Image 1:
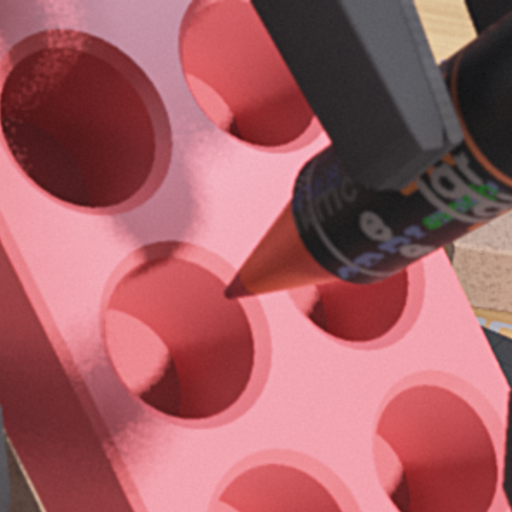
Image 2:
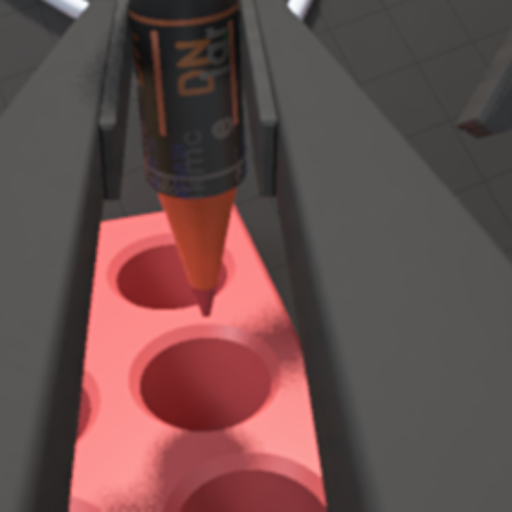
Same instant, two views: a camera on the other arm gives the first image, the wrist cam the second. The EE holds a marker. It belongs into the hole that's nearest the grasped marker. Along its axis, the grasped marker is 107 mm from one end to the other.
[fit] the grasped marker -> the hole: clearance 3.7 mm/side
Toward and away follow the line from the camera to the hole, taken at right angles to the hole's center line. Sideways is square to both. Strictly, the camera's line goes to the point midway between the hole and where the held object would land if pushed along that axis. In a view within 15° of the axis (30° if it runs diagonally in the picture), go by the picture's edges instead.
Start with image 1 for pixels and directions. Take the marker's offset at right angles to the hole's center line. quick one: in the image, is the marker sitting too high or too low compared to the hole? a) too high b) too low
a
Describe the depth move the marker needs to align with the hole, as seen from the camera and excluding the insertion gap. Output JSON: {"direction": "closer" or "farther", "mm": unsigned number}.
{"direction": "farther", "mm": 1}
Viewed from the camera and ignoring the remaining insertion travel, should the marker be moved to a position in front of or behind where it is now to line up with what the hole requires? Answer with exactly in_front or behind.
behind
